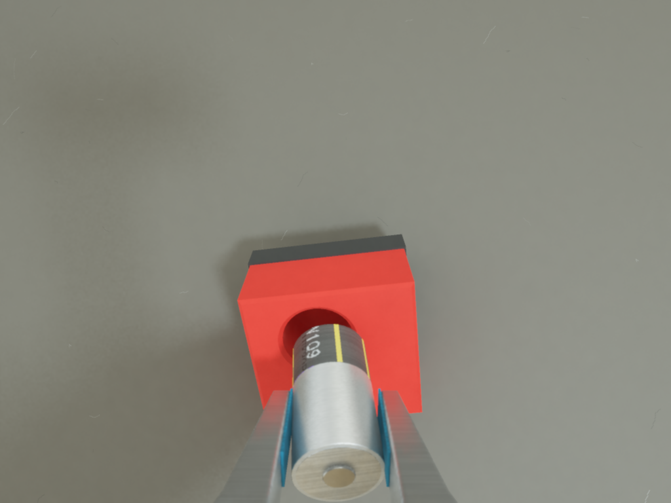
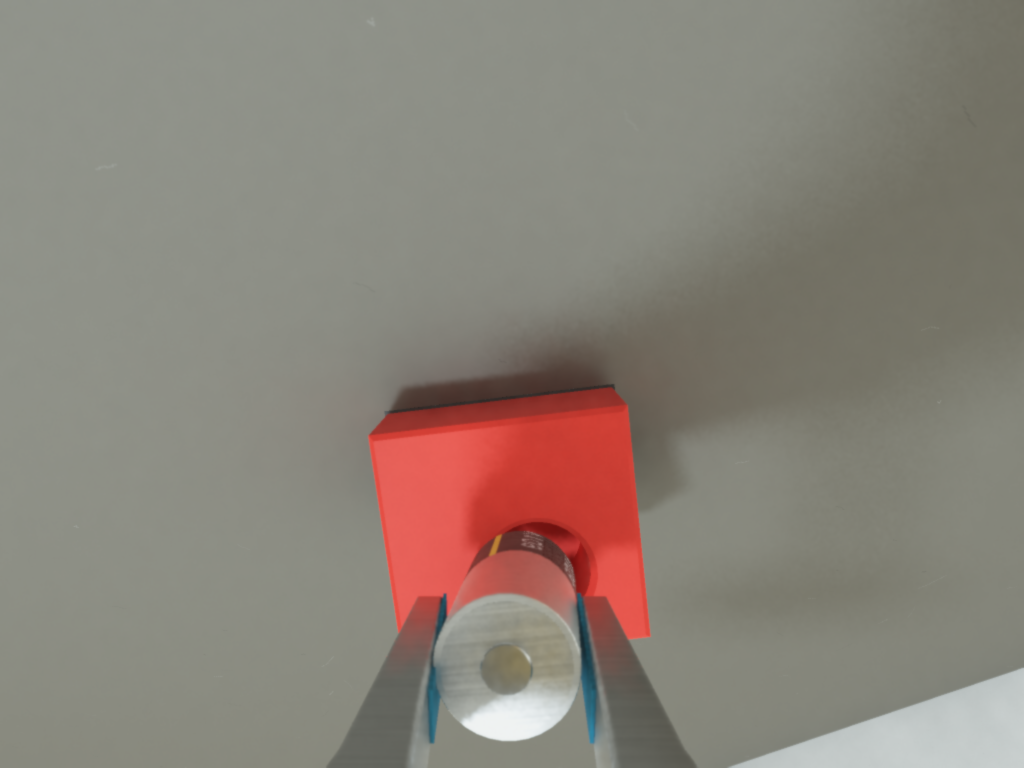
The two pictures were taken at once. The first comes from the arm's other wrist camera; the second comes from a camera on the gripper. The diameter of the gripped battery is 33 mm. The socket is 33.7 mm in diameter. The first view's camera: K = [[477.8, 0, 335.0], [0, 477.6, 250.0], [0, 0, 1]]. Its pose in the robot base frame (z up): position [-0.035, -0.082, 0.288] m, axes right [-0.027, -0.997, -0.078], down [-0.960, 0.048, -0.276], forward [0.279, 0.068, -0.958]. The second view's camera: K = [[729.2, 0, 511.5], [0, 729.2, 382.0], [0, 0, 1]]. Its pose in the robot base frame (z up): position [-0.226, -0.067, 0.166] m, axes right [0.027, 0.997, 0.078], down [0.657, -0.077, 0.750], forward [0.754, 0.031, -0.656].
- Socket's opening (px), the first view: (318, 341)
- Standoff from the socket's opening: 7.3 mm
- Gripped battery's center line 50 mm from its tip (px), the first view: (336, 447)
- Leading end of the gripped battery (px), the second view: (521, 584)
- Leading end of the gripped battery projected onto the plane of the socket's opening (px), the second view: (521, 574)
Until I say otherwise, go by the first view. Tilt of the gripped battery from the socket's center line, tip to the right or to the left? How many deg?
Left, 4.1°
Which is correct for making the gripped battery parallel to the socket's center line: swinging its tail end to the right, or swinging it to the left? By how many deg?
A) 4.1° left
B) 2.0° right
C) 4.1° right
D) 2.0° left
A
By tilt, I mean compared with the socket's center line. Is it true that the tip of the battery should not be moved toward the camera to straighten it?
Yes
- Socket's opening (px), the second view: (537, 575)
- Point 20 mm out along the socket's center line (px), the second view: (540, 603)
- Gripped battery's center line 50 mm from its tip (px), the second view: (510, 648)
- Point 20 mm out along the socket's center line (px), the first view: (316, 368)
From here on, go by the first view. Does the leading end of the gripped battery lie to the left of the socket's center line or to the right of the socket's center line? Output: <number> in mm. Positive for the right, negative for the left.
5.3
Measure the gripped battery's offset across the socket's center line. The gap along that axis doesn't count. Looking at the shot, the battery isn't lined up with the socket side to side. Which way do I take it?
Left
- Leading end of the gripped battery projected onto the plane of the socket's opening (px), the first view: (329, 342)
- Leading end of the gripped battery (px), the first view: (329, 351)
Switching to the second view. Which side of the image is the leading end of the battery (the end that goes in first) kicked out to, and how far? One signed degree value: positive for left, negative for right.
-3.4°
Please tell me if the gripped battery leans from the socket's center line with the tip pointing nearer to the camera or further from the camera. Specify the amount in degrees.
Further, 7.0°
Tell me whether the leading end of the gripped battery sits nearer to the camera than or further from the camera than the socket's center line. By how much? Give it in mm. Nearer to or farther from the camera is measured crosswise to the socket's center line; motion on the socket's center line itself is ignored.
Nearer, 0.6 mm
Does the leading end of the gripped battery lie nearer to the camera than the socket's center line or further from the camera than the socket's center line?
Nearer
